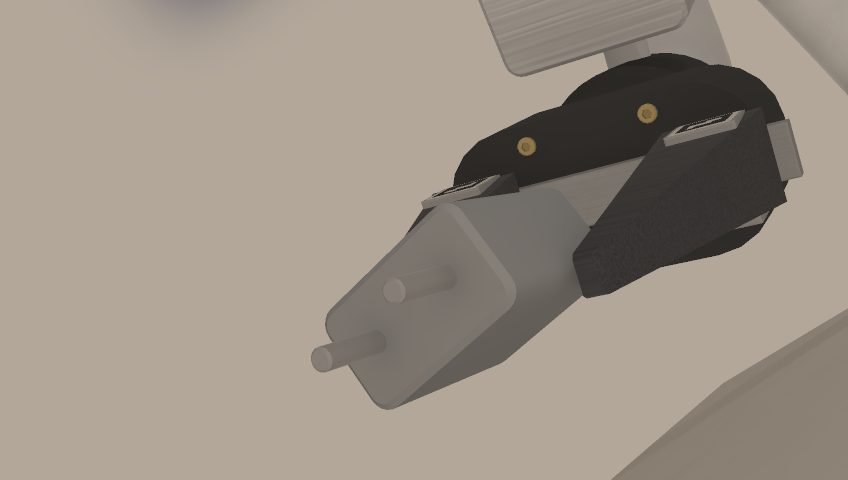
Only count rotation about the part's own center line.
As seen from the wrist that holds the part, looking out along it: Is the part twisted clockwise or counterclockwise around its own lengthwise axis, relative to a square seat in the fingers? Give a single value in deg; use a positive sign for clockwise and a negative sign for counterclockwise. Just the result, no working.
26
